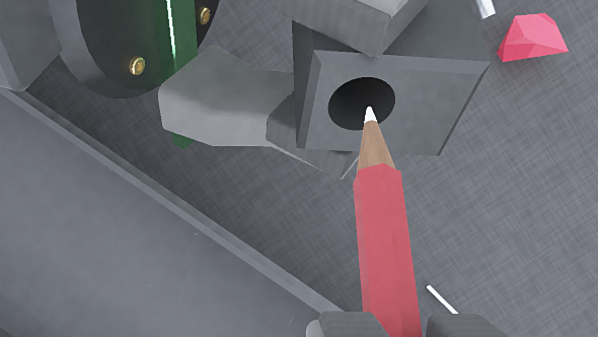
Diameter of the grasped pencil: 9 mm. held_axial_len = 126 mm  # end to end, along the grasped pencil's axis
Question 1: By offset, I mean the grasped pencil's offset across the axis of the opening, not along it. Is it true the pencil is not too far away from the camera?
Yes

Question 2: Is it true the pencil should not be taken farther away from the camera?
No

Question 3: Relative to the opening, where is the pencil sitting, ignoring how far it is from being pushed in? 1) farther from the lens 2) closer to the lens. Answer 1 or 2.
2

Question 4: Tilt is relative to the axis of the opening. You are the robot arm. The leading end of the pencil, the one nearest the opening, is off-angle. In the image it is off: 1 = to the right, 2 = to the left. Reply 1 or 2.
1

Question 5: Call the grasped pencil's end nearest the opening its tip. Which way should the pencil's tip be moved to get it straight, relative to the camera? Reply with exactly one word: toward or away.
away

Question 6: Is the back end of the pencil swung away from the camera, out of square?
Yes

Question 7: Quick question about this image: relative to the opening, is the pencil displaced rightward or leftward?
It's displaced rightward.
